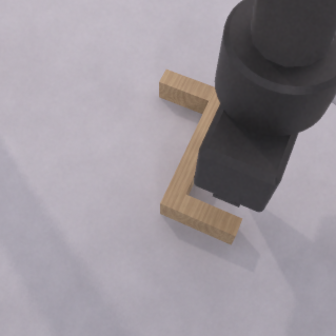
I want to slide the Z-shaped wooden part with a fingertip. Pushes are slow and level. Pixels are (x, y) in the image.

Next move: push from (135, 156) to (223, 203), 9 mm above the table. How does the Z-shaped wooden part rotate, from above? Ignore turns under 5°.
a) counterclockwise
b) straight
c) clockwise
a

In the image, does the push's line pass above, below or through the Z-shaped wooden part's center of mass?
Below it

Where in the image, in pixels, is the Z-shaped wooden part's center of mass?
(196, 152)

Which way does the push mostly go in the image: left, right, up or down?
right
